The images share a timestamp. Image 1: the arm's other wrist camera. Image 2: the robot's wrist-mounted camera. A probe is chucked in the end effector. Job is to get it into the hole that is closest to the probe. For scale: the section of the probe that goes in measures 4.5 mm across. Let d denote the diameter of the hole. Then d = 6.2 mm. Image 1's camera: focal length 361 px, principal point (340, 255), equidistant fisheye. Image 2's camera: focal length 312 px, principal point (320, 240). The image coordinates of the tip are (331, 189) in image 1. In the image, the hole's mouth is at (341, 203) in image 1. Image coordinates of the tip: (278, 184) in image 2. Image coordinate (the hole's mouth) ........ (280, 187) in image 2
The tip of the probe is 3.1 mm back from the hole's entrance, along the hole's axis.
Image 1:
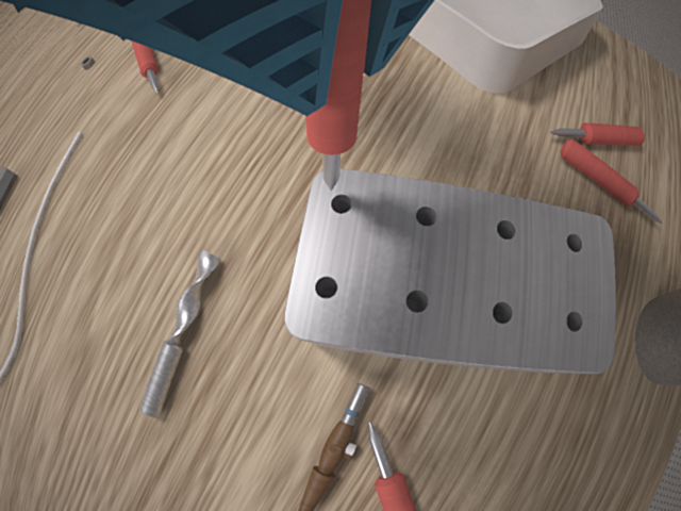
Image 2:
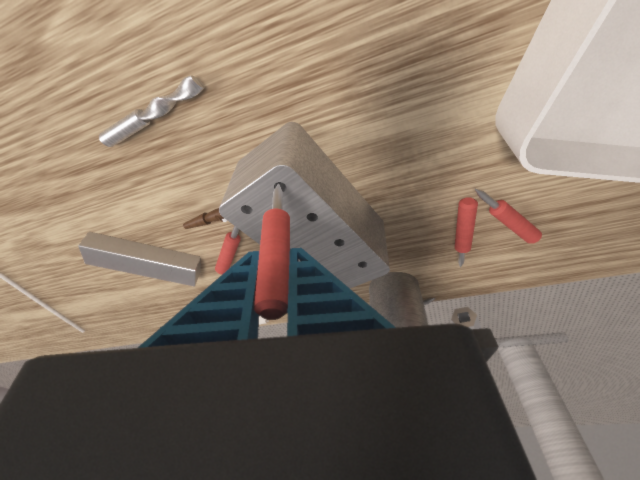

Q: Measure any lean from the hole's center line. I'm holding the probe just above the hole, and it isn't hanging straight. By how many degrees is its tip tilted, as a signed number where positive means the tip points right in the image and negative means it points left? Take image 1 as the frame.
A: -5°
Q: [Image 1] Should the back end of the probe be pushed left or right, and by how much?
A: Left, 5°
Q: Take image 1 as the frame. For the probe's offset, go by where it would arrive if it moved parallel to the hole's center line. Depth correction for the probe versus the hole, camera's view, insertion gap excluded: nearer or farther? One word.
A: nearer
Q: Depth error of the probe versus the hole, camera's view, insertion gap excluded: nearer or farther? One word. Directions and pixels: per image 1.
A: farther
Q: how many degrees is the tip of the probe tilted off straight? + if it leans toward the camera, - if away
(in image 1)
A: +4°
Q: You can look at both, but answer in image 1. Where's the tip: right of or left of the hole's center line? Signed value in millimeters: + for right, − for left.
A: -2.4
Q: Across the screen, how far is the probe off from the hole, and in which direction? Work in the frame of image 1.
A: 2.4 mm to the left
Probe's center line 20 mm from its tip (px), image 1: (331, 146)
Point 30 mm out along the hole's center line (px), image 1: (335, 146)
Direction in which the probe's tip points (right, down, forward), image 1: [-0.03, 0.35, 0.93]
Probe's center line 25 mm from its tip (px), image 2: (276, 220)
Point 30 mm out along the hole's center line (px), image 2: (270, 230)
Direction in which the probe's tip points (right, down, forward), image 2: [-0.06, -0.72, 0.69]
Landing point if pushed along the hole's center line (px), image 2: (279, 180)
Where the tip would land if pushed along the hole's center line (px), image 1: (331, 194)
